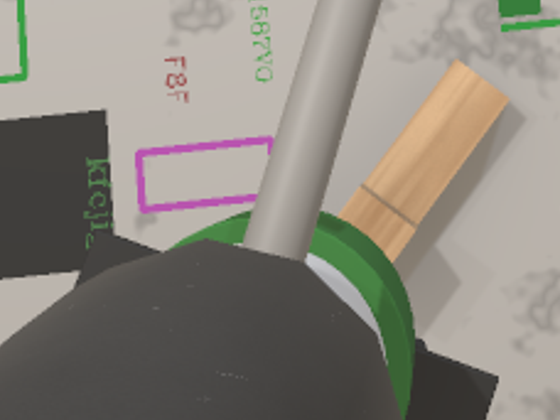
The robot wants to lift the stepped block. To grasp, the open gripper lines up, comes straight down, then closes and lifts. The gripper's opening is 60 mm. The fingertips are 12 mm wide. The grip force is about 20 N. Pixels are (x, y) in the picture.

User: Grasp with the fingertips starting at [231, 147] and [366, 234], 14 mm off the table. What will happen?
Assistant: A finger hits the stepped block on the way in.
